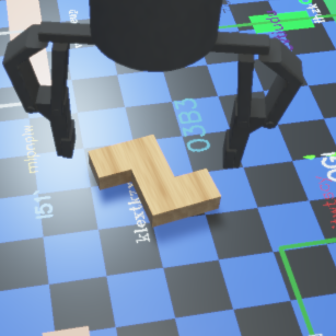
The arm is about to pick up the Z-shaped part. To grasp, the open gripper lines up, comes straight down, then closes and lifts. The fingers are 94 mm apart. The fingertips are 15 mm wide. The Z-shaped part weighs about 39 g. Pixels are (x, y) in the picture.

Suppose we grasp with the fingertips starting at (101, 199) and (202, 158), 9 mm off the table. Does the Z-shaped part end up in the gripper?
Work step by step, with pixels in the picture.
Way in: clear.
The fingers overlap it by 8 mm from their tips.
Width at the pads: 32 mm
Once gripped, the pads press on it about 5° from head-on.
Weight: about 39 g
Center of mass: (152, 179), 1 mm horizontally from the middle of where it's gripped
The pads can hold that.
Answer: Yes
